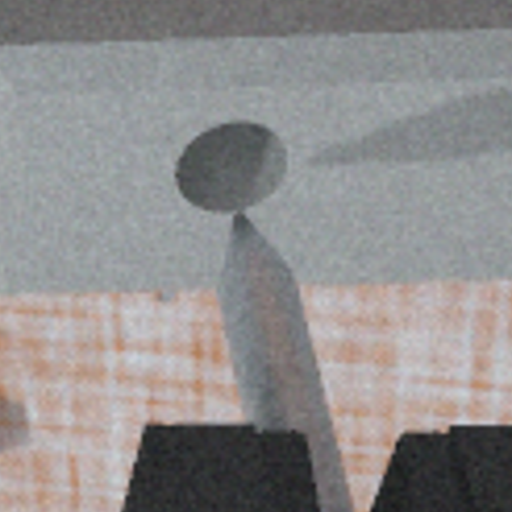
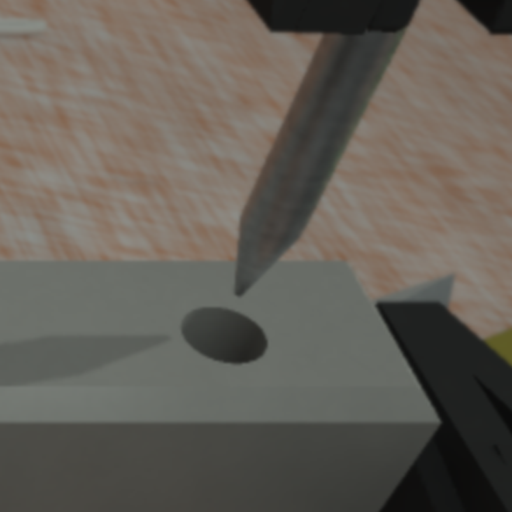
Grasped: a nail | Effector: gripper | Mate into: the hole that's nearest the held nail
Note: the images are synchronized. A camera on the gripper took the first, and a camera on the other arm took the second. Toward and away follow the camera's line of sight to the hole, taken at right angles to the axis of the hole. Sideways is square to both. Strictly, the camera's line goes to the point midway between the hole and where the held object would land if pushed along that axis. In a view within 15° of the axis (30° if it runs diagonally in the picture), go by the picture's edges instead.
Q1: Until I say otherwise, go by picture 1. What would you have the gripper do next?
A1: It's lined up and straight, so push it straight in.

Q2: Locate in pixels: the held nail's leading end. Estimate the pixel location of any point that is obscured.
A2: [239, 216]

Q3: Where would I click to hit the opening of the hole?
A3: [231, 167]

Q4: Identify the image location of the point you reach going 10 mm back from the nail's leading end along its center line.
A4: [271, 350]

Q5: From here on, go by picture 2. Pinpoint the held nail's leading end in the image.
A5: [238, 293]

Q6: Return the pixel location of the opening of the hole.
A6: [223, 334]

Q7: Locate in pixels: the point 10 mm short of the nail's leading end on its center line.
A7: [299, 165]

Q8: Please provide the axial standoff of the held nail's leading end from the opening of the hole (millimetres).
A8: 3

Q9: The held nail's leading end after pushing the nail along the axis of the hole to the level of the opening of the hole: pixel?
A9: [221, 328]

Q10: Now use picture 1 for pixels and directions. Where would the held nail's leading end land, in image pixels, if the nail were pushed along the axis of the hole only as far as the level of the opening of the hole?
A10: [230, 177]
